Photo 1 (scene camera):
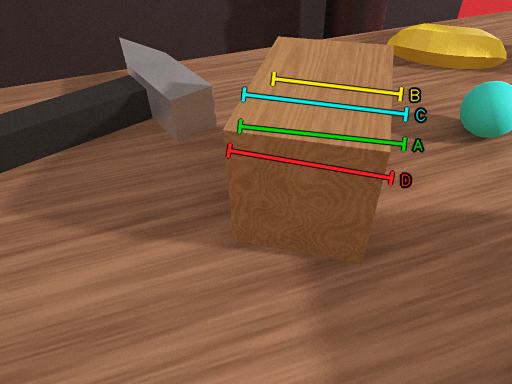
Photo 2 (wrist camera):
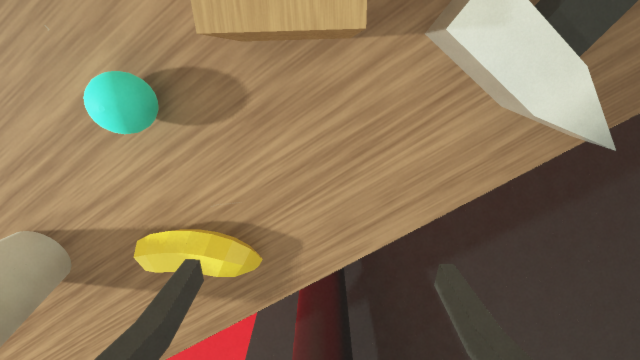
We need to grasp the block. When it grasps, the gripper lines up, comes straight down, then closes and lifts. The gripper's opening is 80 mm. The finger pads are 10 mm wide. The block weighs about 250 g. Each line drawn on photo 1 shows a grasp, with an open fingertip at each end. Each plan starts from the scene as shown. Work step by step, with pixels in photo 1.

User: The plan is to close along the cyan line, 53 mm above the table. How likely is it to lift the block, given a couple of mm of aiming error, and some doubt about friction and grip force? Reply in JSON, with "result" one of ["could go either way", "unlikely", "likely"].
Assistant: Open fingertips: (243, 94) and (406, 114)
Way in: clear.
The fingers overlap it by 13 mm from their tips.
Width at the pads: 63 mm
Once gripped, the pads press on it head-on.
Weight: about 250 g
Center of mass: (315, 139), 3 mm horizontally from the middle of where it's gripped
The pads can hold that.
Answer: {"result": "likely"}

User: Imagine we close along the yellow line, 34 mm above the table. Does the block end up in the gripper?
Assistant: Open fingertips: (273, 78) and (400, 94)
Way in: clear.
Between the pads: nothing. They close 5 mm to the side of it.
Answer: No
